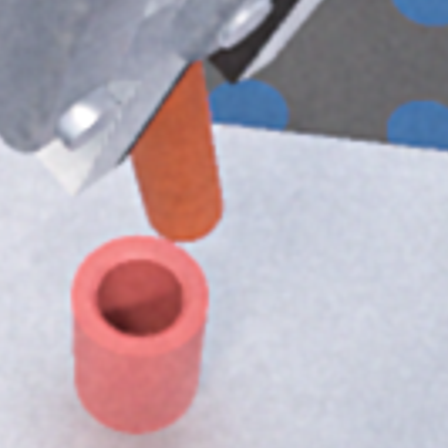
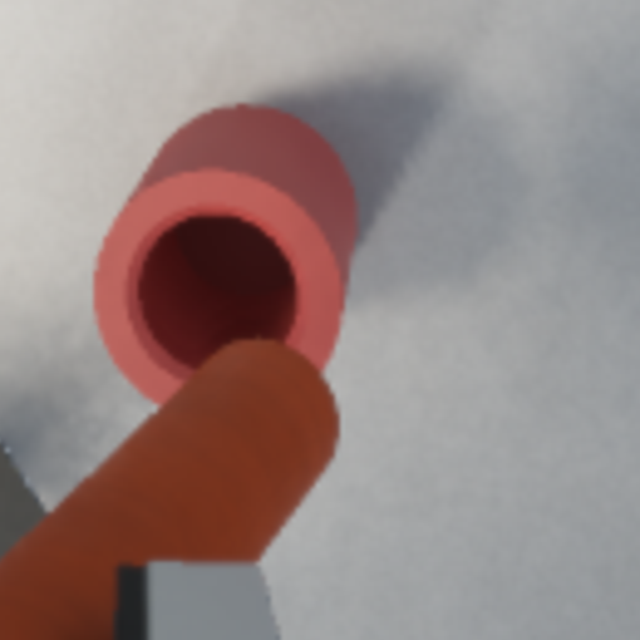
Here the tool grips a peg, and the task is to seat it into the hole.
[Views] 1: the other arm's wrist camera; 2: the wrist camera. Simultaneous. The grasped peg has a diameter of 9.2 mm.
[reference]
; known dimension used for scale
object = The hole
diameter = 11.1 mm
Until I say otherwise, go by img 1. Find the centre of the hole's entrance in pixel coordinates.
(140, 294)

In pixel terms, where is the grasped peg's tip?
(184, 208)

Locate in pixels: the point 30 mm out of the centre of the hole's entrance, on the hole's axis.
(145, 160)

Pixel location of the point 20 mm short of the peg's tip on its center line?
(168, 132)

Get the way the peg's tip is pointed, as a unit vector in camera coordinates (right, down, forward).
[0.14, 0.36, 0.92]

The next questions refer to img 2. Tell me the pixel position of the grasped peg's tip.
(267, 413)

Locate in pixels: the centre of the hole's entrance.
(216, 297)

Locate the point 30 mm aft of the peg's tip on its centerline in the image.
(91, 614)

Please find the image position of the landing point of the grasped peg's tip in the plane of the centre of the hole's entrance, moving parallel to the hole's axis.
(288, 331)

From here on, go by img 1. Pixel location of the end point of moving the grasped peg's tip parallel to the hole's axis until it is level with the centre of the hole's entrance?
(178, 278)

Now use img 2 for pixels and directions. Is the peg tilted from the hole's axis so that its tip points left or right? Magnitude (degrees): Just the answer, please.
right, 11°

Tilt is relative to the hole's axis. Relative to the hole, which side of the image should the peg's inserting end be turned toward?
Left

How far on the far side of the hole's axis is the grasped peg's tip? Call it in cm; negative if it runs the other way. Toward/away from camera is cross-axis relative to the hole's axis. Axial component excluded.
0.04
